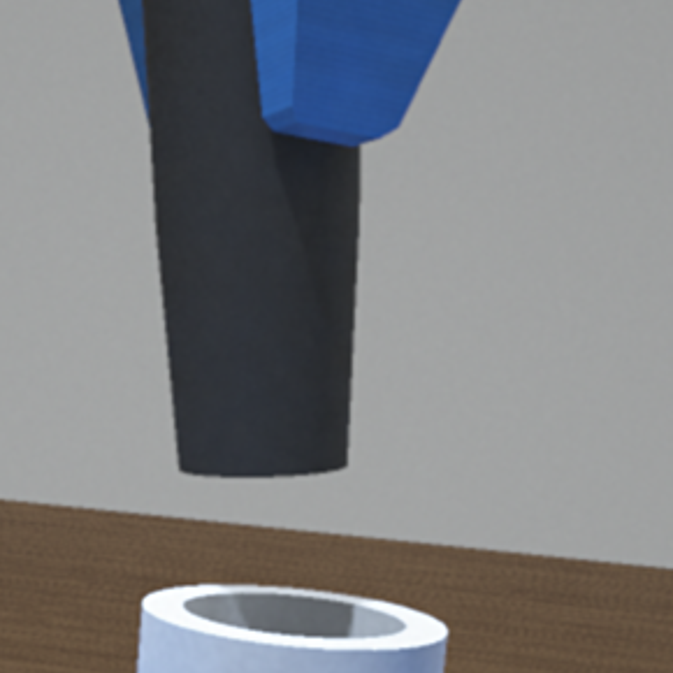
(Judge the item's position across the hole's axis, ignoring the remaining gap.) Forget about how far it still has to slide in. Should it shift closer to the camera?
Yes
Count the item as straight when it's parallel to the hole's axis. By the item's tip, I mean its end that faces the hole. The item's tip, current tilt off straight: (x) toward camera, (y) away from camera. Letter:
y
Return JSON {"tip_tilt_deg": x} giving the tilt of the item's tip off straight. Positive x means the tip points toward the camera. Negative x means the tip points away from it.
{"tip_tilt_deg": -3}
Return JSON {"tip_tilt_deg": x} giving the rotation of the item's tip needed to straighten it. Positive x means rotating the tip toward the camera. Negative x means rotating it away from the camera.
{"tip_tilt_deg": 3}
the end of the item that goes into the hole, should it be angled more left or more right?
left
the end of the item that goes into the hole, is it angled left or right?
right
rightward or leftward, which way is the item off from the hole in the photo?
leftward
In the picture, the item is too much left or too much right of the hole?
Too much left
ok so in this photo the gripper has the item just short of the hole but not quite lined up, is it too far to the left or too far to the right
too far to the left
